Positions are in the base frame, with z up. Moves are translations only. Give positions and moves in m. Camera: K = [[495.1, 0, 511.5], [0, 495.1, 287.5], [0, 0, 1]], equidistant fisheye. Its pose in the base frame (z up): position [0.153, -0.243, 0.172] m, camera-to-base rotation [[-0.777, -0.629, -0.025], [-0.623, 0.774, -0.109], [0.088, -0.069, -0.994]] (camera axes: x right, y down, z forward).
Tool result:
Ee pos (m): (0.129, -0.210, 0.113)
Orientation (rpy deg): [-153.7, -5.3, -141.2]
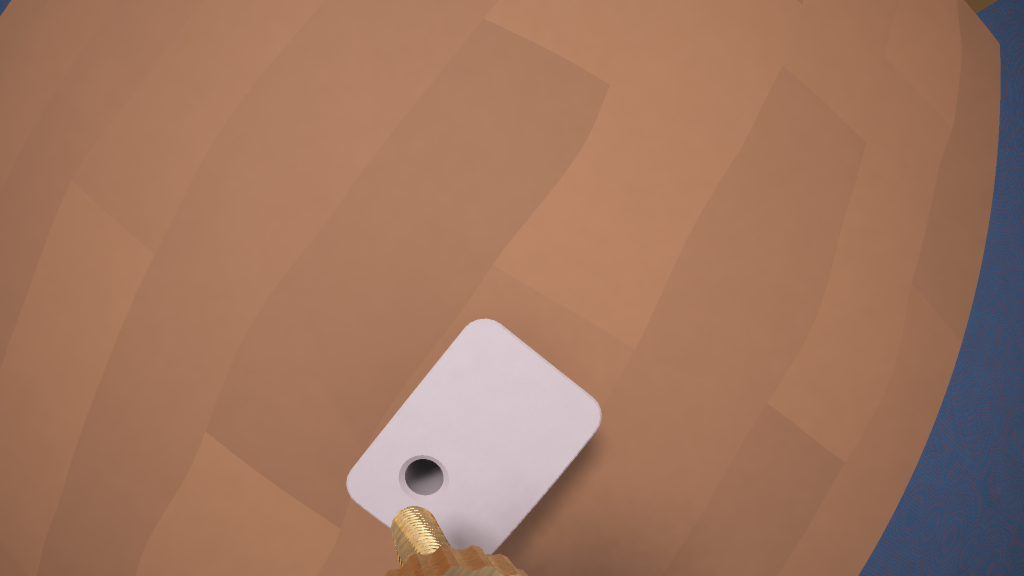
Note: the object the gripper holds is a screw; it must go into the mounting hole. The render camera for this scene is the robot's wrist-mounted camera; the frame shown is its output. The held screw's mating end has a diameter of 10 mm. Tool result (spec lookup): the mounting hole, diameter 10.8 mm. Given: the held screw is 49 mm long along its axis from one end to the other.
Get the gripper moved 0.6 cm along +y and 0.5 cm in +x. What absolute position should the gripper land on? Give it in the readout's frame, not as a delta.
(0.134, -0.204, 0.113)

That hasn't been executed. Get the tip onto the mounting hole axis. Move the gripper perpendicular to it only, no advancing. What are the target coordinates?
(0.130, -0.210, 0.113)
